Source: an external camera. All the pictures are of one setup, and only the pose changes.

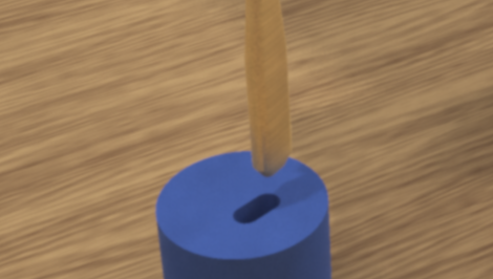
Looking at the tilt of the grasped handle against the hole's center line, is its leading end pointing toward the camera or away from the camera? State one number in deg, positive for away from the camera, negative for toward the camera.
0.0

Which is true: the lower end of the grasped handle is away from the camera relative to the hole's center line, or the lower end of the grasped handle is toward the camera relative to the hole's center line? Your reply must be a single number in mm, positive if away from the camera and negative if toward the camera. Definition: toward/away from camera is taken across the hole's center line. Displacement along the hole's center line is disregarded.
3.8

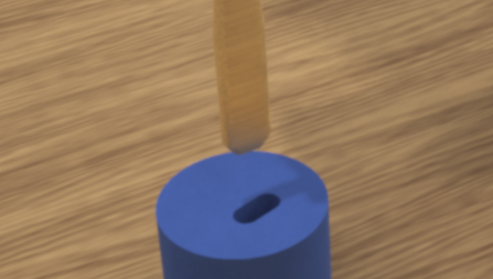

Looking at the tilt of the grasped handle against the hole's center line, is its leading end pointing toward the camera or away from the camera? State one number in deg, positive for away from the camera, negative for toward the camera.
0.0

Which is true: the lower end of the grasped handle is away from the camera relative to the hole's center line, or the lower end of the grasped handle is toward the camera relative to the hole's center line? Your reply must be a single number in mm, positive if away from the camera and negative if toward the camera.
2.2

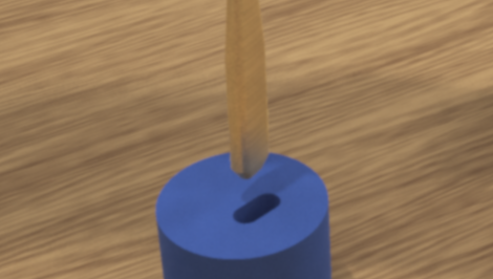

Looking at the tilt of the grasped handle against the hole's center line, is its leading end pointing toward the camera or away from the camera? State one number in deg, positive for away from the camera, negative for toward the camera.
-2.4

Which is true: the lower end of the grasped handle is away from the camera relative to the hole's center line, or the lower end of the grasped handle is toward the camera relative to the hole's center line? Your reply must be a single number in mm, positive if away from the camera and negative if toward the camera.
7.5

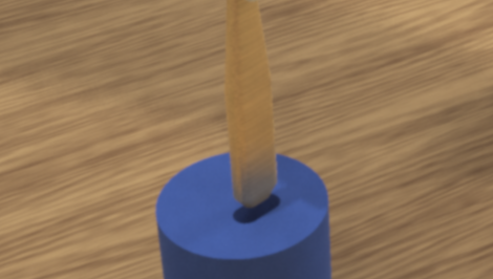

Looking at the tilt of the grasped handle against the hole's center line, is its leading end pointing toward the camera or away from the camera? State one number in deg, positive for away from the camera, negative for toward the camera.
0.0

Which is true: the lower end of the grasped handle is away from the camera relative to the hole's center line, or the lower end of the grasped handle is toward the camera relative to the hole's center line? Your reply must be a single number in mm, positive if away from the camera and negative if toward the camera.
0.0

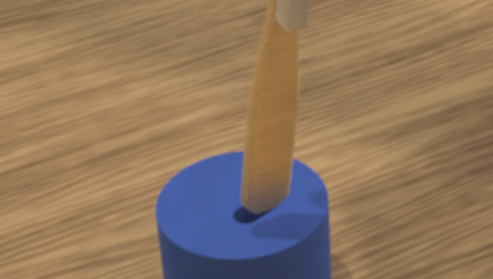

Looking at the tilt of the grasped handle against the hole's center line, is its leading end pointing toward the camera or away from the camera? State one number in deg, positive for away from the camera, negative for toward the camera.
7.8

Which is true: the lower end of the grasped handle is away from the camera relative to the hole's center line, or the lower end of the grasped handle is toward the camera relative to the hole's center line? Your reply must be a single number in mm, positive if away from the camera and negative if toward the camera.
-8.5
